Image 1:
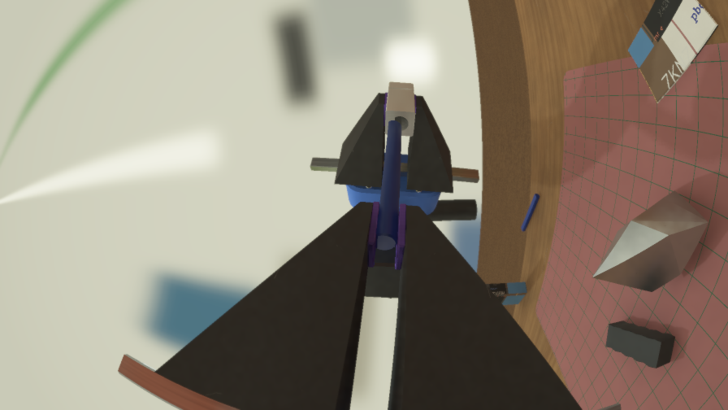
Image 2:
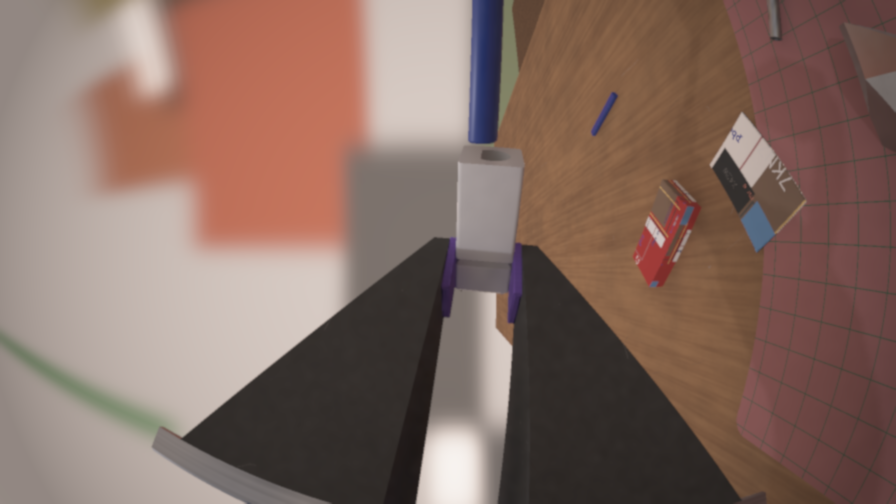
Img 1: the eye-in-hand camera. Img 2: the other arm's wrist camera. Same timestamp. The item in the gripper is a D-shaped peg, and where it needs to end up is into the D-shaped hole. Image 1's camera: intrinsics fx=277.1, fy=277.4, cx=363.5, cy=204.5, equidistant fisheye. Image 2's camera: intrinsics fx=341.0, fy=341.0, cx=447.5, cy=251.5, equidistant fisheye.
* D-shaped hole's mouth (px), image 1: [399, 123]
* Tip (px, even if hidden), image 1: [393, 127]
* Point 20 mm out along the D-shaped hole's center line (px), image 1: [398, 150]
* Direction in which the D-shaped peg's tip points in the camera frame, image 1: [0.12, -0.71, 0.70]
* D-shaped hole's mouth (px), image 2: [492, 155]
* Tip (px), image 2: [479, 140]
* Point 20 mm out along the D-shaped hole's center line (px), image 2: [497, 60]
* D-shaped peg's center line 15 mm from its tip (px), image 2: [482, 69]
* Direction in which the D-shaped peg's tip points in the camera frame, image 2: [-0.02, 0.87, 0.50]
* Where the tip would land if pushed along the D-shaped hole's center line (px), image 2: [478, 154]
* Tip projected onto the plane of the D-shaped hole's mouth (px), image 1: [393, 123]
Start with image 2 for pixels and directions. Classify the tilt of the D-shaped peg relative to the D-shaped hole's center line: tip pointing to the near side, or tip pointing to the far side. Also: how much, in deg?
4° to the near side
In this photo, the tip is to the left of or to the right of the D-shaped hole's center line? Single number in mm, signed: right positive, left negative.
-3
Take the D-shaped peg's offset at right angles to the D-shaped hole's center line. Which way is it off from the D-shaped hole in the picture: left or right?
Left
